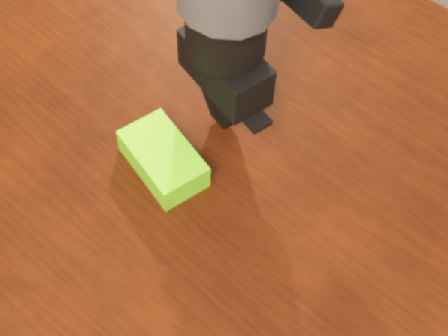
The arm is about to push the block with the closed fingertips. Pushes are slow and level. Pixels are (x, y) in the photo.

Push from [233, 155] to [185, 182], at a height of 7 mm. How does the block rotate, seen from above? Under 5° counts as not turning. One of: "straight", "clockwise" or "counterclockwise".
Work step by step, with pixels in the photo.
In the photo, it goes mostly left.
The center of mass is at [163, 158].
The push's line passes below the center of mass.
Pushing left, below the center of mass, turns it clockwise.
Answer: clockwise
